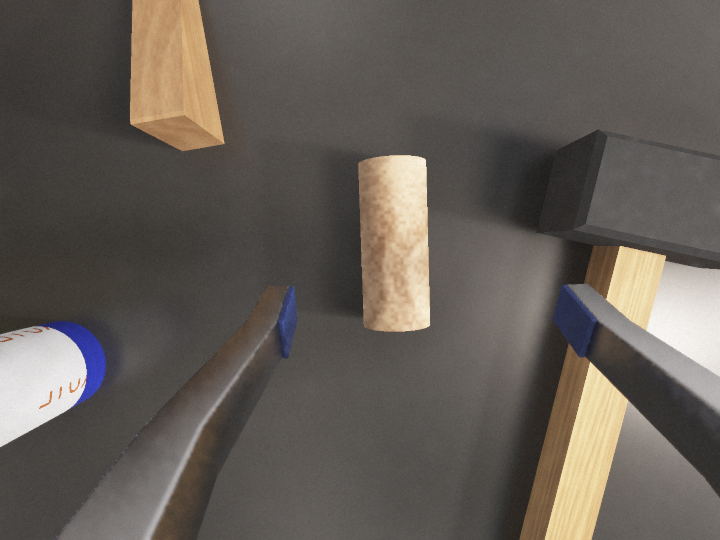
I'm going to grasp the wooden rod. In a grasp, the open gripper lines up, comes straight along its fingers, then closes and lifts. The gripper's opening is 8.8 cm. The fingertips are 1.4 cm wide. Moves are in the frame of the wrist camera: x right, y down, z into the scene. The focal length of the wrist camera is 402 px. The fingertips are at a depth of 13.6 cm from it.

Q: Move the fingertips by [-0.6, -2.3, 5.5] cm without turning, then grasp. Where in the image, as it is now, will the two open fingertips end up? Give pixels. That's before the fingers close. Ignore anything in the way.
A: [301, 245] and [487, 244]

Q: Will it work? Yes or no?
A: Yes

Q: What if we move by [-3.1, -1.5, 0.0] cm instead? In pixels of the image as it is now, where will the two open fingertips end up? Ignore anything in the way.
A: [205, 259] and [464, 257]

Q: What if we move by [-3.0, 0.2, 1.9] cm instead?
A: [225, 303] and [454, 302]

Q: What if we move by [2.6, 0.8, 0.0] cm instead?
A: [373, 328] and [634, 327]

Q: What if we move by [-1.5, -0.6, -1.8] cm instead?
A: [235, 286] and [535, 285]
